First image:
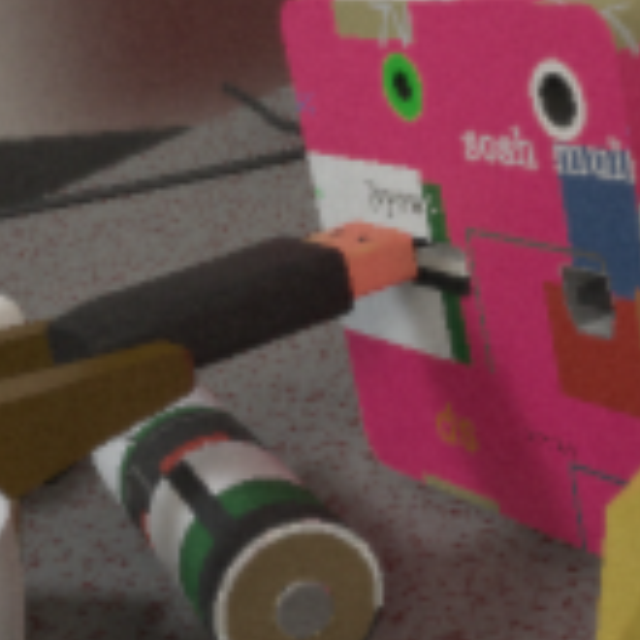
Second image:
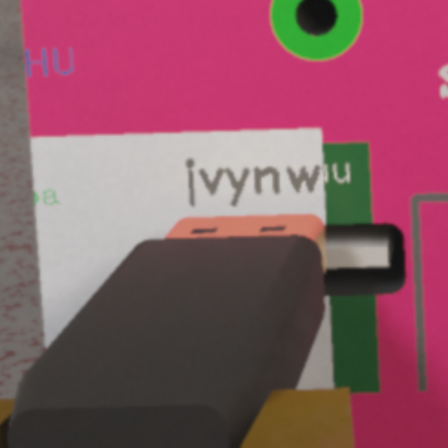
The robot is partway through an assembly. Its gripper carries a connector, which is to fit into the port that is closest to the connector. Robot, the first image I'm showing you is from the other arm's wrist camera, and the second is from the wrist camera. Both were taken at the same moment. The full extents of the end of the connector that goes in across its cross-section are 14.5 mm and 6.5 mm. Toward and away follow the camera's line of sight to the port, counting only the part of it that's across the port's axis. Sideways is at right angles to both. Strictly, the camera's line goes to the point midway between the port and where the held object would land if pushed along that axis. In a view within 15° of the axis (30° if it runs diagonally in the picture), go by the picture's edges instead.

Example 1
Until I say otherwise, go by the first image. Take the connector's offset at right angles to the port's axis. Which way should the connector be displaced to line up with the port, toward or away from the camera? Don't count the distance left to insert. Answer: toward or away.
toward
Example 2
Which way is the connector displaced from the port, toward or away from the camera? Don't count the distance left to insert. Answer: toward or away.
away
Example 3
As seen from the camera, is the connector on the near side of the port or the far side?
far
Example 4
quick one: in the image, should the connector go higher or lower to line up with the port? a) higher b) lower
b
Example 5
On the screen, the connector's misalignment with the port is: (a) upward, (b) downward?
(a) upward
